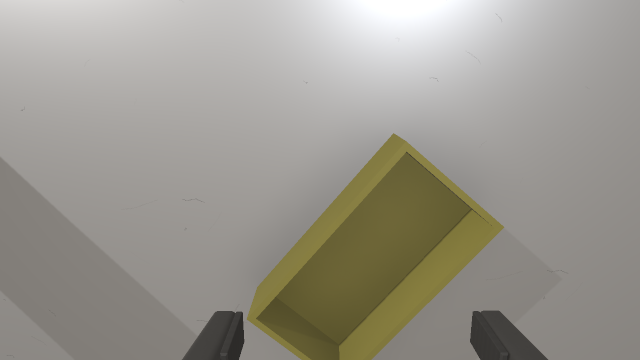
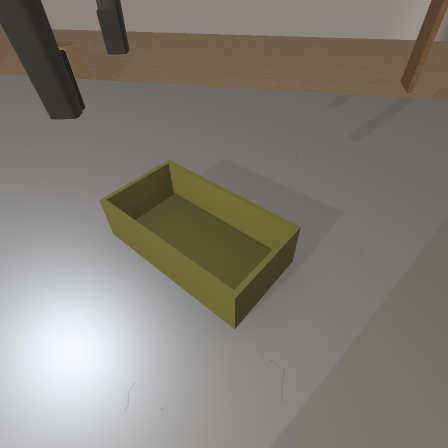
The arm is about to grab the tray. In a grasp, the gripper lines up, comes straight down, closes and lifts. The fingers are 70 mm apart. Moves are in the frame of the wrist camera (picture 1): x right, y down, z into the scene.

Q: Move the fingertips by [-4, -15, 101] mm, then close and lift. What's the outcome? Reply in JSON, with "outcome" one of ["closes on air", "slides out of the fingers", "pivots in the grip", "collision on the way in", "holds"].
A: {"outcome": "closes on air"}

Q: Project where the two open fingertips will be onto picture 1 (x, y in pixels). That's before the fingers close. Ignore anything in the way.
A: [270, 234] and [394, 234]

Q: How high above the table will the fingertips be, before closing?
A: 44 mm

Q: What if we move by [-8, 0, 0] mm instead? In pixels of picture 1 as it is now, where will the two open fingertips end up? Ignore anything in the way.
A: [216, 326] and [443, 326]

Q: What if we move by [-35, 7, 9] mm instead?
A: [142, 338] and [353, 338]

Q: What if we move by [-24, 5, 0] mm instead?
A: [167, 342] and [393, 342]

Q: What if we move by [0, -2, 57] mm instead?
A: [267, 275] and [423, 275]

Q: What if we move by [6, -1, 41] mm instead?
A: [277, 288] and [448, 288]

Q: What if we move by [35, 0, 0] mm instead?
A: [357, 326] and [585, 326]
